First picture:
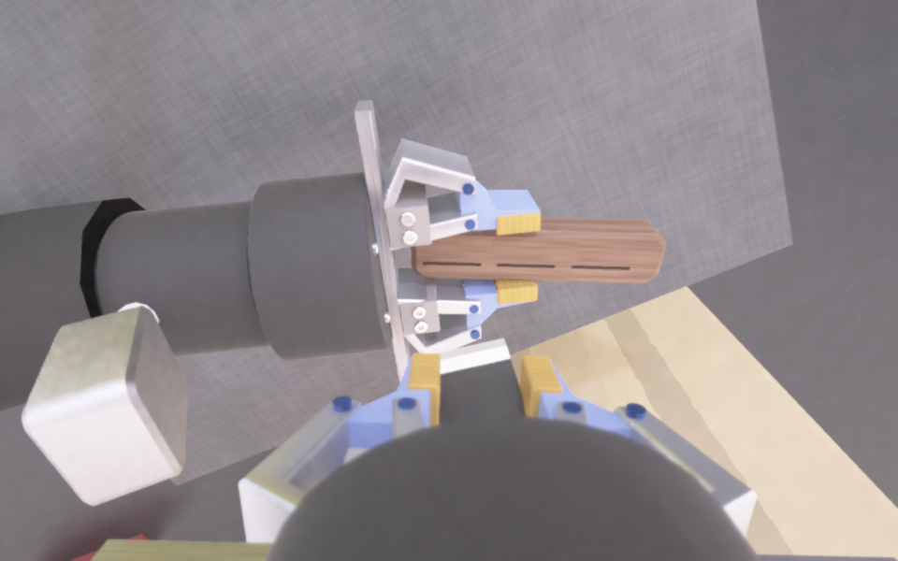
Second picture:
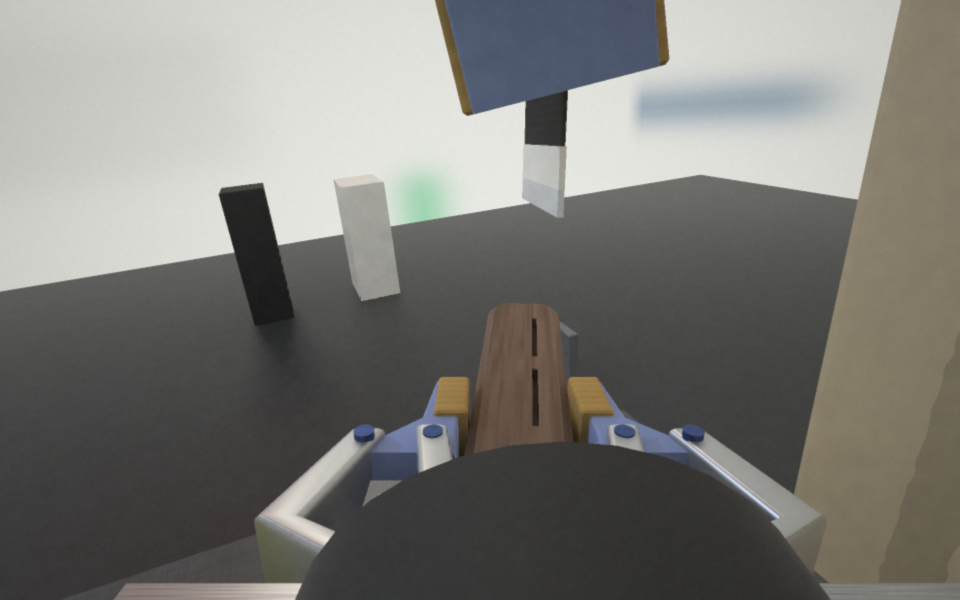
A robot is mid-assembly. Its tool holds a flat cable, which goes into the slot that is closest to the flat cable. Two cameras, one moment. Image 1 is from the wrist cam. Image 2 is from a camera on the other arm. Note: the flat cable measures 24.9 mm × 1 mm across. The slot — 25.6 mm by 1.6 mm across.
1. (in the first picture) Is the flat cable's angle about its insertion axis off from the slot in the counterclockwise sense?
Yes.
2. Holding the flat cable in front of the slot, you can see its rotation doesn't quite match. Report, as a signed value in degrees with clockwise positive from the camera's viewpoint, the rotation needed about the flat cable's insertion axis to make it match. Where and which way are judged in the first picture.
+13 degrees
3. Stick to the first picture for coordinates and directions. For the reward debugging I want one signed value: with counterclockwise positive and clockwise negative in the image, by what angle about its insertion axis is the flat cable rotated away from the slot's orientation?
13°
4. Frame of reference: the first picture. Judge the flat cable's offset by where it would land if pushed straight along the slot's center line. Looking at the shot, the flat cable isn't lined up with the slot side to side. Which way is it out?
Right
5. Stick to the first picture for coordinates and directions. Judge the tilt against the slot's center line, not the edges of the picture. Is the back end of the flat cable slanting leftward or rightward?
It slants rightward.
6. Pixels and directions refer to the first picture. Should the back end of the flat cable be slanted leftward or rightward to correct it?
It should be slanted leftward.
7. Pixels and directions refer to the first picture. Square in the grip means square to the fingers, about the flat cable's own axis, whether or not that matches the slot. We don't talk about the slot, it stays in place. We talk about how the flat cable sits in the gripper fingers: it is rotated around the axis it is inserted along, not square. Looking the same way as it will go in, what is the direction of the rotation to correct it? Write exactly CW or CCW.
CW
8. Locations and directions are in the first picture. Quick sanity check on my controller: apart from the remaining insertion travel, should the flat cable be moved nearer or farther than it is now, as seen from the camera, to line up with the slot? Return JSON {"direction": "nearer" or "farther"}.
{"direction": "farther"}
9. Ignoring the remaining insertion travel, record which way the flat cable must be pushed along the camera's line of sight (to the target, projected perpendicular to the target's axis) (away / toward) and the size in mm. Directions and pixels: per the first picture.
Away, 1.3 mm
